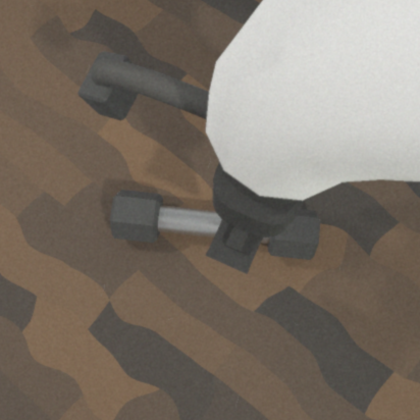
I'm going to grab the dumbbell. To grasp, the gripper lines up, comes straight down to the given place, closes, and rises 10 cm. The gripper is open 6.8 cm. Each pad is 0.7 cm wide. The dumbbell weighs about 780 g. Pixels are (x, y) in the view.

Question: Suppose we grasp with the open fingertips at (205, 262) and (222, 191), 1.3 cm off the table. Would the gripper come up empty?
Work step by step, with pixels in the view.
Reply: Way in: clear.
The fingers overlap it by 1.9 cm from their tips.
Width at the pads: 2.4 cm
Once gripped, the pads press on it about 5° from head-on.
Weight: about 780 g
Center of mass: (214, 224), 0.0 cm horizontally from the middle of where it's gripped
The pads can hold that.
Answer: No
